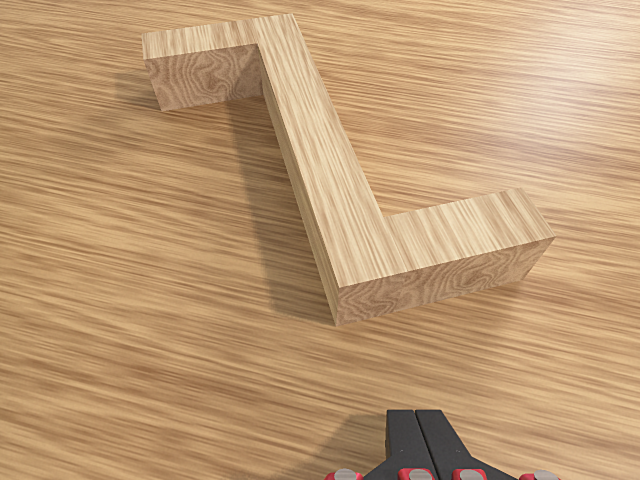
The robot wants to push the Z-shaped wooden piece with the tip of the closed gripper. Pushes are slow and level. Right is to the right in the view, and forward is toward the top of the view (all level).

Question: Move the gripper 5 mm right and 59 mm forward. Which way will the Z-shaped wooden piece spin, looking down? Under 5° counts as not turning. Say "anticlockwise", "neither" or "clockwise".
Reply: anticlockwise

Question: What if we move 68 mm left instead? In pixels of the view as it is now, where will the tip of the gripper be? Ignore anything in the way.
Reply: (161, 427)
